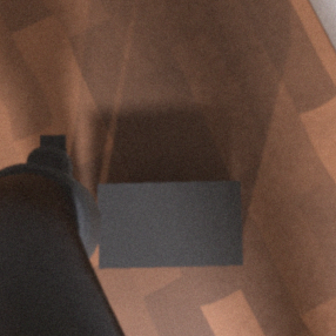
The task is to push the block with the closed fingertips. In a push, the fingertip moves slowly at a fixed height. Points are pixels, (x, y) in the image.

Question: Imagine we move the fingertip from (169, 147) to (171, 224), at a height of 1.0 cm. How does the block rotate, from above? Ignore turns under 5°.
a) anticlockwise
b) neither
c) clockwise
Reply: b
